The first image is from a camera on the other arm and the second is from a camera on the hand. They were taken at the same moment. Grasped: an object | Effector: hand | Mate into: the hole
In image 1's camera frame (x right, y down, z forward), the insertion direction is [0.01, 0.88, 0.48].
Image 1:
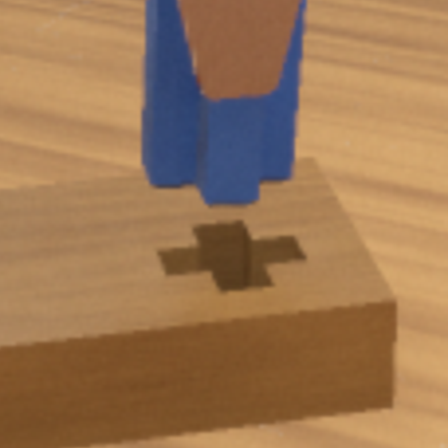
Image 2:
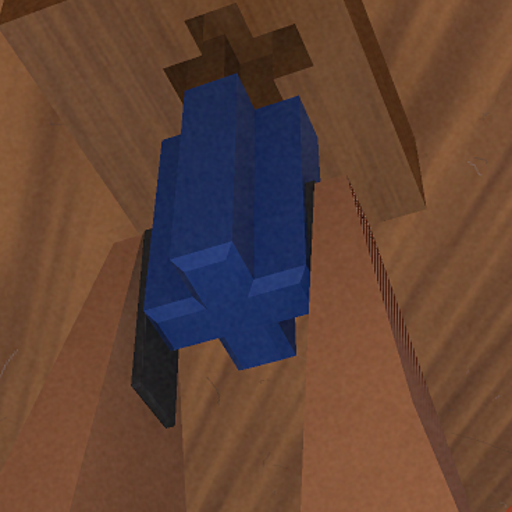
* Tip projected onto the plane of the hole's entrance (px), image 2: [239, 78]
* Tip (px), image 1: [215, 177]
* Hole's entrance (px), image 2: [238, 67]
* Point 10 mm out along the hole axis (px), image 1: [230, 189]
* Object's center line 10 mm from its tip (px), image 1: [219, 109]
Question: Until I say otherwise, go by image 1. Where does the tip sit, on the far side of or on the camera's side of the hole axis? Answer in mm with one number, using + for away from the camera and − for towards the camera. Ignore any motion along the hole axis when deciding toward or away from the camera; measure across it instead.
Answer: 0
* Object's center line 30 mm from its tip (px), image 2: [235, 294]
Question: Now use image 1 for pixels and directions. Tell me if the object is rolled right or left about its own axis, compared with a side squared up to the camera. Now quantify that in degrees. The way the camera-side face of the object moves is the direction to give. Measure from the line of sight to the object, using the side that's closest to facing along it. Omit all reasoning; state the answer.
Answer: Right, 13.4°
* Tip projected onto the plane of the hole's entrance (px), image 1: [216, 255]
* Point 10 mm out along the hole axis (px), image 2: [237, 113]
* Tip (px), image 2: [239, 133]
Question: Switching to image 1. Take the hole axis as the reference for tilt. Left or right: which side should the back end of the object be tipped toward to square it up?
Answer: Left
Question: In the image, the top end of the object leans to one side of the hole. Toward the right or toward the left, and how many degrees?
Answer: Toward the right, 3.6°
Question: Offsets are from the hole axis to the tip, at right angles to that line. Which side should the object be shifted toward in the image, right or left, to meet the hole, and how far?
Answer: Right, 2 mm
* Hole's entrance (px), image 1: [231, 255]
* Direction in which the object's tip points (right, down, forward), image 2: [0.01, -0.69, 0.72]
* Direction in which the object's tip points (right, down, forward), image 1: [-0.05, 0.88, 0.48]
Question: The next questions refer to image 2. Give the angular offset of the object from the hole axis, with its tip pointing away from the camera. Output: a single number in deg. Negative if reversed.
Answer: 3.5
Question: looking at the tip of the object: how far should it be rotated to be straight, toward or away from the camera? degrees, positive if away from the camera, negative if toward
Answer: -3.5°
